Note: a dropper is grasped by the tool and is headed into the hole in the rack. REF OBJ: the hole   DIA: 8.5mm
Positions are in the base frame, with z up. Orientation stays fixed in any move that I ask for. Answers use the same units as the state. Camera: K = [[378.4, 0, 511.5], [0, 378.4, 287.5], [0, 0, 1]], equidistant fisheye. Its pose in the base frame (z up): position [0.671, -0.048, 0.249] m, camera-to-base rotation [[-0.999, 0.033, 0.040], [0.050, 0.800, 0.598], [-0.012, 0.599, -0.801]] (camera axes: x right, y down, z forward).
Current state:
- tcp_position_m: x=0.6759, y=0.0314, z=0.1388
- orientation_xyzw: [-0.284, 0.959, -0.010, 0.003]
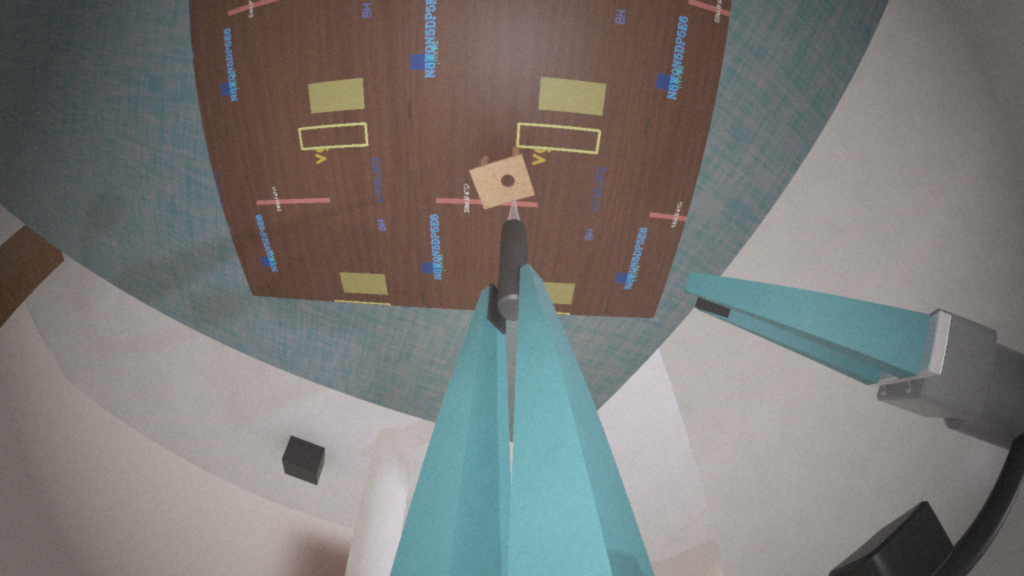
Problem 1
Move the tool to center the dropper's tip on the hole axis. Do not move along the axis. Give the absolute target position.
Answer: x=0.6796, y=0.0297, z=0.1388
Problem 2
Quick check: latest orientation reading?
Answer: [-0.284, 0.959, -0.010, 0.003]
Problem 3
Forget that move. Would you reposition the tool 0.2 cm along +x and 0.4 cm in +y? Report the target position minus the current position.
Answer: x=0.0020, y=0.0040, z=0.0000
